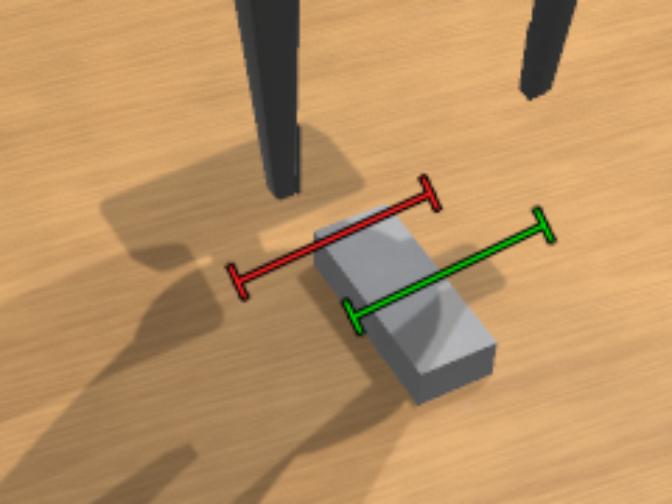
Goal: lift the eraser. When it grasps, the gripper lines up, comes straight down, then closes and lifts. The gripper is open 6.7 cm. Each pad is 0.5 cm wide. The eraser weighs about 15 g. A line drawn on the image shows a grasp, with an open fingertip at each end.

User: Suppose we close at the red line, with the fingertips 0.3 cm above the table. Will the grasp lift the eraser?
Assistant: No.
